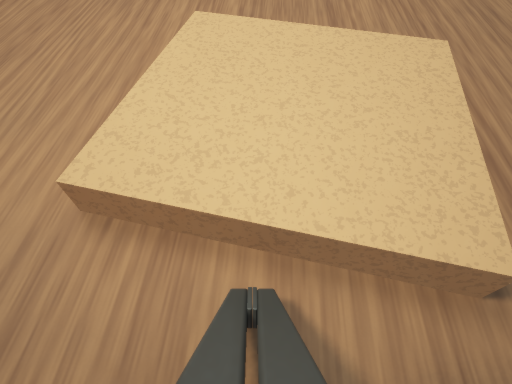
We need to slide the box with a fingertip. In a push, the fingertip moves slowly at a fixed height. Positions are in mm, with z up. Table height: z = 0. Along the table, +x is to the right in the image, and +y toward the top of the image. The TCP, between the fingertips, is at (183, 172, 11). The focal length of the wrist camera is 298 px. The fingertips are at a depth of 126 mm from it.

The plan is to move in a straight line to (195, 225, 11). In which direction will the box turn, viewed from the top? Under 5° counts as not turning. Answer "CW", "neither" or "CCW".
neither

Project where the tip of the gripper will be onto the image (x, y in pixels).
(275, 195)

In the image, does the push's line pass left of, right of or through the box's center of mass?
Through it
